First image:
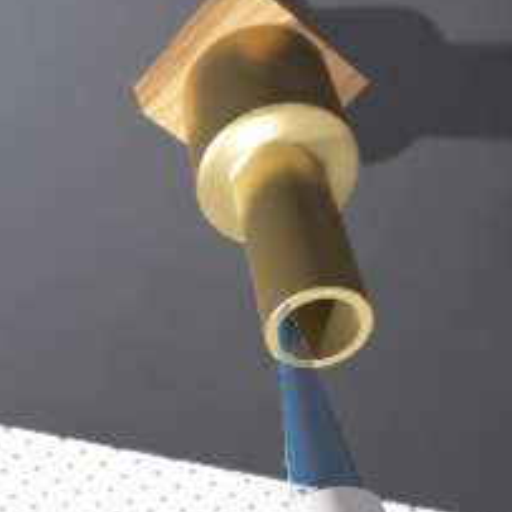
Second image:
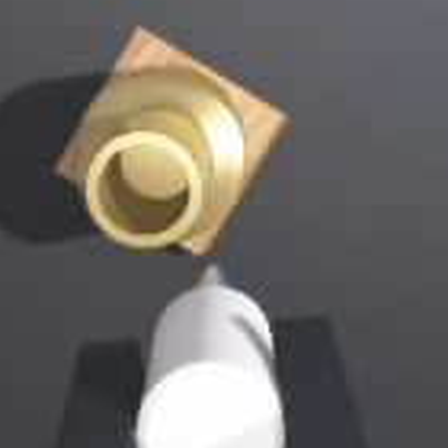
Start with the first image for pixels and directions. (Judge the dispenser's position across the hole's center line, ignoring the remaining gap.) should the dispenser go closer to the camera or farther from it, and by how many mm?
farther from the camera, 16 mm

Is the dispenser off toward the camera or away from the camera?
toward the camera

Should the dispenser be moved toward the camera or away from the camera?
away from the camera

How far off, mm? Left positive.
5 mm

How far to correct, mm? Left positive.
-5 mm
